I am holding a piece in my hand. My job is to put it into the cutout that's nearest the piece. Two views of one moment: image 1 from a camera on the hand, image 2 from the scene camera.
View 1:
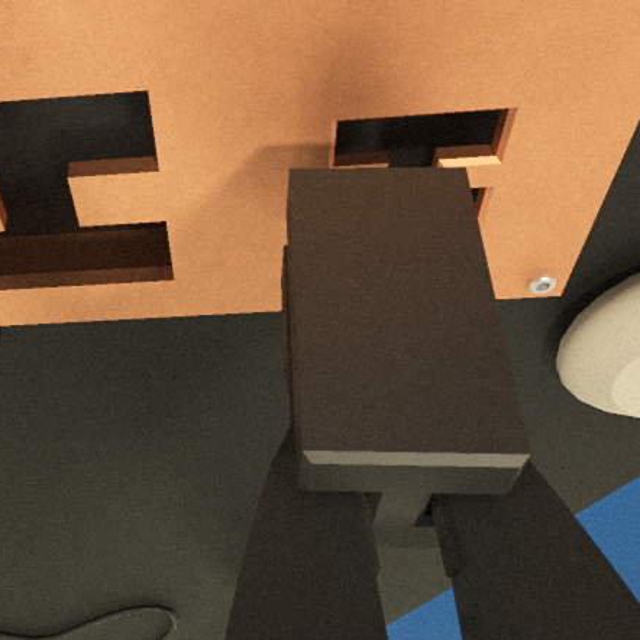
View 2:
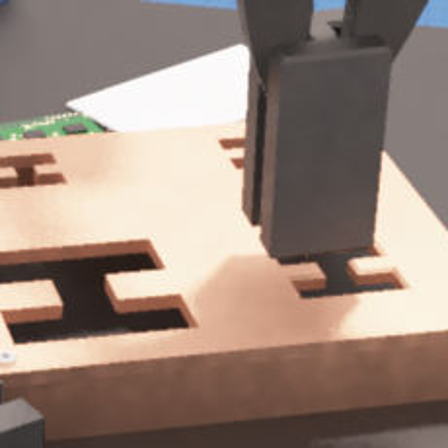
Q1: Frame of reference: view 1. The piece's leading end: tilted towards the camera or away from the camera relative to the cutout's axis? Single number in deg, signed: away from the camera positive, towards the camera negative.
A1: +1.4
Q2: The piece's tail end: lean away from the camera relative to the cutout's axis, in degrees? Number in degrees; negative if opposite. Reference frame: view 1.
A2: -1.4
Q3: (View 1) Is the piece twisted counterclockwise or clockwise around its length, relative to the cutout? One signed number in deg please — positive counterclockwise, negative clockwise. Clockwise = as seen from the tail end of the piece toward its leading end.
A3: -2.0
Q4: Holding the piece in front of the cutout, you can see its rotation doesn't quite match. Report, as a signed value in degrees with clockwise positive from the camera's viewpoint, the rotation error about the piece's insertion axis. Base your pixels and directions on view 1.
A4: +2.0 degrees
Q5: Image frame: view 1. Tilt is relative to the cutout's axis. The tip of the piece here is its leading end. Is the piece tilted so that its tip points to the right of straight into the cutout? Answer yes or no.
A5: yes
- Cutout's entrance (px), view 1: (411, 180)
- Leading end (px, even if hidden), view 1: (365, 223)
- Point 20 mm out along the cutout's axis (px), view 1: (430, 262)
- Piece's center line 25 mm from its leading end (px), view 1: (378, 336)
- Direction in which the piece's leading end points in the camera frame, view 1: [0.05, -0.81, 0.59]
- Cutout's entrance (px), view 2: (337, 266)
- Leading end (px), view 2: (306, 231)
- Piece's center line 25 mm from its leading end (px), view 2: (312, 143)
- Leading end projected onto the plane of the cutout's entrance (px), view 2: (301, 267)
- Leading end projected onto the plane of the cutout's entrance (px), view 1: (357, 180)
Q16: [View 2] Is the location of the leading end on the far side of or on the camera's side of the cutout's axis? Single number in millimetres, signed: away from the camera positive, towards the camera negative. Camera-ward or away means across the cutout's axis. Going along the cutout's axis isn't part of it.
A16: -2.9
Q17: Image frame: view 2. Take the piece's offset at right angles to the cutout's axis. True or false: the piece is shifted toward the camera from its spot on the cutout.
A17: True
